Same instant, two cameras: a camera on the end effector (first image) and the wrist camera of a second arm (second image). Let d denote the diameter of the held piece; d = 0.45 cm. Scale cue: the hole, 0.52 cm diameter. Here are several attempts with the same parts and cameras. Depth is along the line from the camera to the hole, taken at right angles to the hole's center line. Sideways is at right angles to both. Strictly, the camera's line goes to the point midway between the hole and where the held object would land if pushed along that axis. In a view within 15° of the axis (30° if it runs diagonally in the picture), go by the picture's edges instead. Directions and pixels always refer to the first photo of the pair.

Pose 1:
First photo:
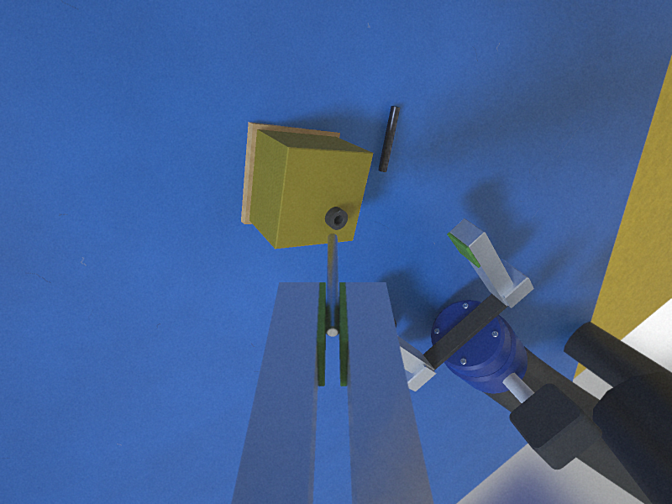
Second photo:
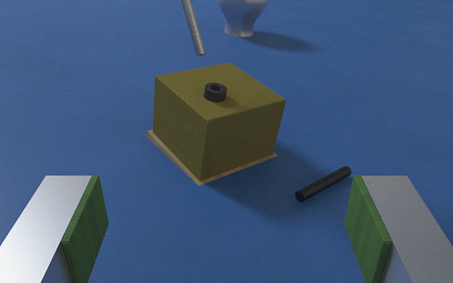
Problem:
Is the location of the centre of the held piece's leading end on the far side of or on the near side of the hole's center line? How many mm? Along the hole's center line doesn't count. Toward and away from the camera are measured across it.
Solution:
8 mm to the near side

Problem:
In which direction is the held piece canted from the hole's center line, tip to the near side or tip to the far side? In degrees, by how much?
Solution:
24.5 deg to the far side
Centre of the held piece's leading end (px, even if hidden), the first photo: (332, 237)
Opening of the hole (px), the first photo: (339, 220)

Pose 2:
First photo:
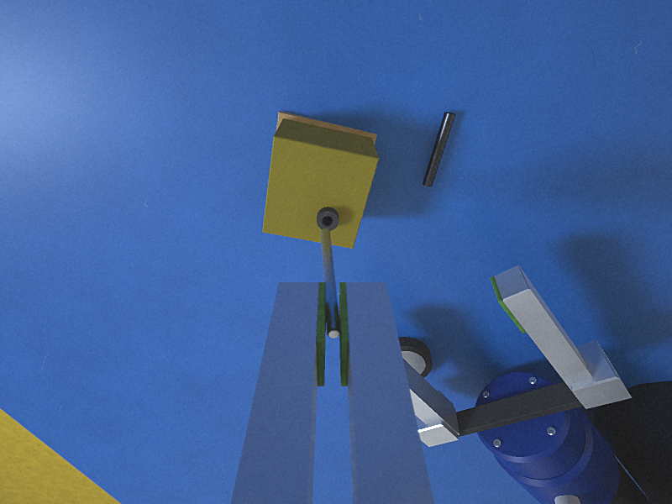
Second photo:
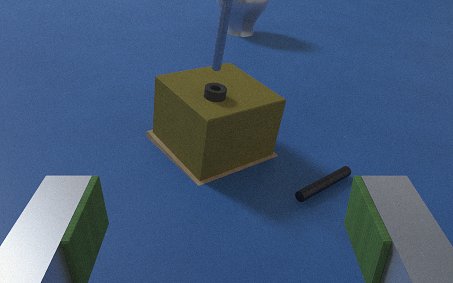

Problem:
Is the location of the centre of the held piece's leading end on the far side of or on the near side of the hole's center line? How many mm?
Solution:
1 mm to the far side

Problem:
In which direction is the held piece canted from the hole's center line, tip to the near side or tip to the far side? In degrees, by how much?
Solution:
2.0 deg to the near side
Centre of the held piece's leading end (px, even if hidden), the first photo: (325, 232)
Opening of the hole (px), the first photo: (327, 221)

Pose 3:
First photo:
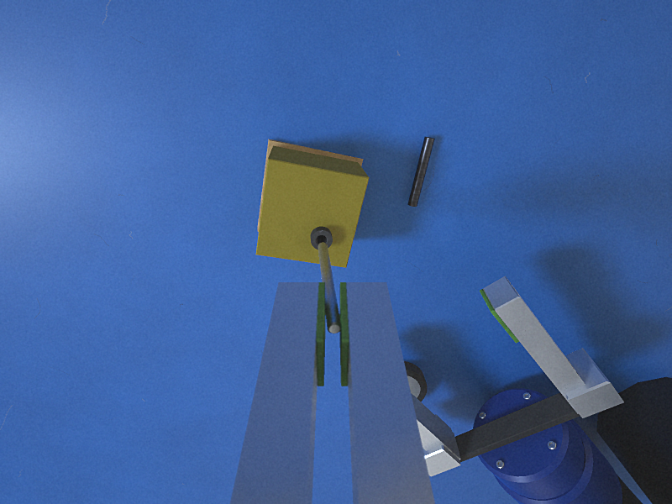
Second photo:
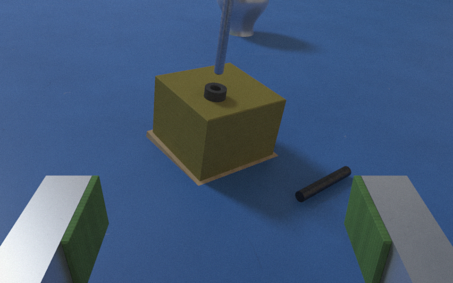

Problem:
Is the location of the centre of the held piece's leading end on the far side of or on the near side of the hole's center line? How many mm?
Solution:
0 mm

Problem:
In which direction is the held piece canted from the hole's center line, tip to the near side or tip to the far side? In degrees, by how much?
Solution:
0.1 deg to the far side
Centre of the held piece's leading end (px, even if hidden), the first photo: (322, 246)
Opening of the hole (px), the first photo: (321, 240)

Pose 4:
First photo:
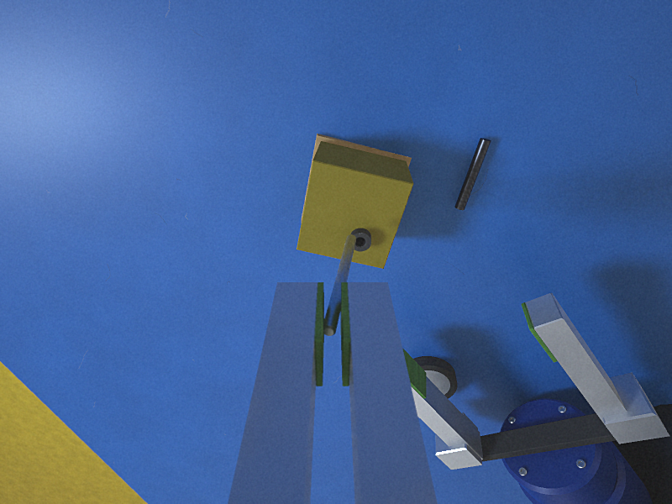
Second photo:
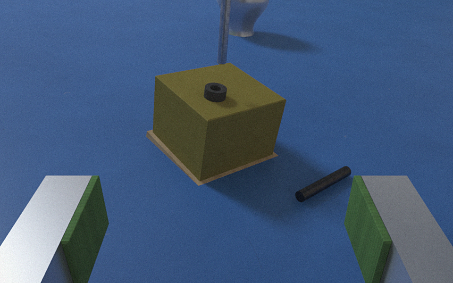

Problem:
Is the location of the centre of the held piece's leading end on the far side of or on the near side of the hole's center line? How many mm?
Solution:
7 mm to the near side

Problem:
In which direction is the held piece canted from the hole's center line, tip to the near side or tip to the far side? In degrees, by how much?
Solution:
0.2 deg to the far side
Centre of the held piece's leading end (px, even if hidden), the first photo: (351, 238)
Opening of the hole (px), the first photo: (360, 242)

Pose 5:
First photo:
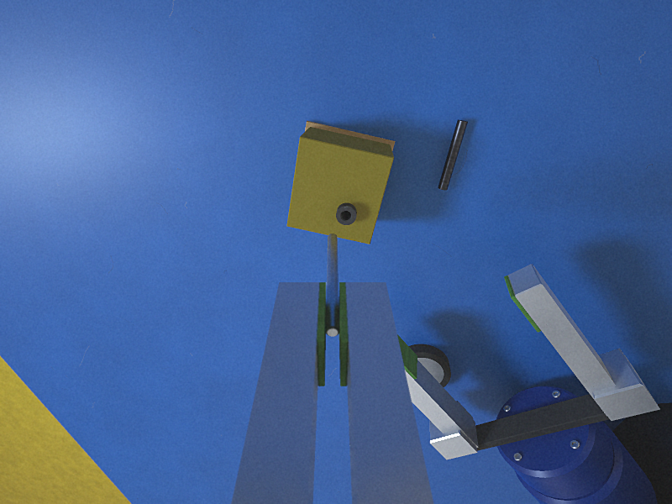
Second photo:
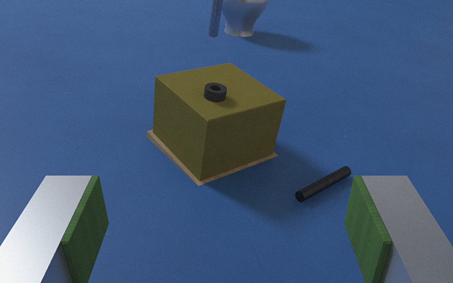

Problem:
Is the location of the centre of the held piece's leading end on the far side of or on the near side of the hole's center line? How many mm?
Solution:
2 mm to the far side

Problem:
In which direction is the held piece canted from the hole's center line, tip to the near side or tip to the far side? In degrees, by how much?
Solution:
3.6 deg to the near side
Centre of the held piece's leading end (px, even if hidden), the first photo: (332, 237)
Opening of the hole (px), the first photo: (346, 215)
